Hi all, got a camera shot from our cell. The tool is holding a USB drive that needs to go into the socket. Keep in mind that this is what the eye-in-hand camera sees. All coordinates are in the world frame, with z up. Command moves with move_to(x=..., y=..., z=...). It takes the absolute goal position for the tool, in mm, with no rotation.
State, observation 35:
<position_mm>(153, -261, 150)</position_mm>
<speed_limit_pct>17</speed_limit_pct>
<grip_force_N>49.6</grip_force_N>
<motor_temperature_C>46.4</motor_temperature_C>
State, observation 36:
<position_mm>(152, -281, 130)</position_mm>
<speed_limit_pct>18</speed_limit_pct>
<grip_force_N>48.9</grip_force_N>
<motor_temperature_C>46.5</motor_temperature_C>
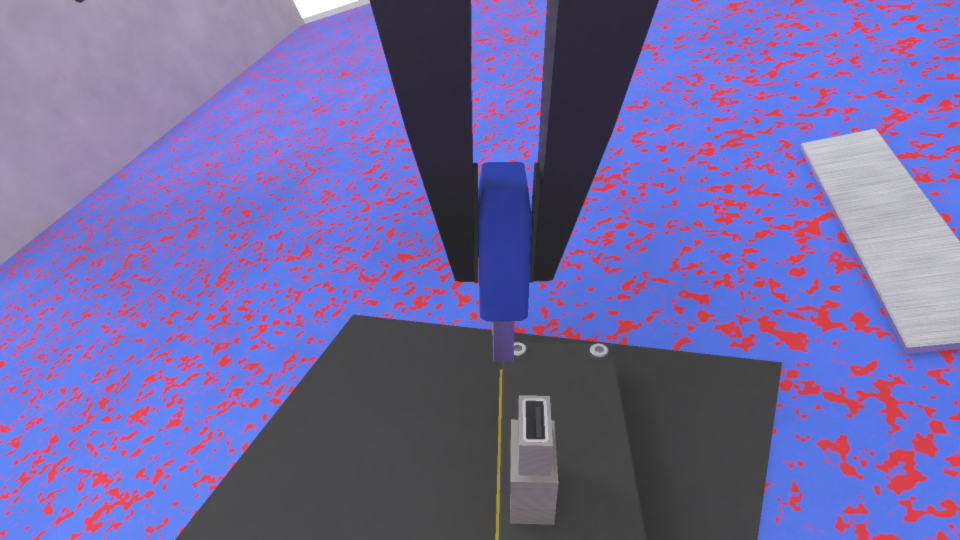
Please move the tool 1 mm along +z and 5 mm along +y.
move_to(x=152, y=-276, z=131)
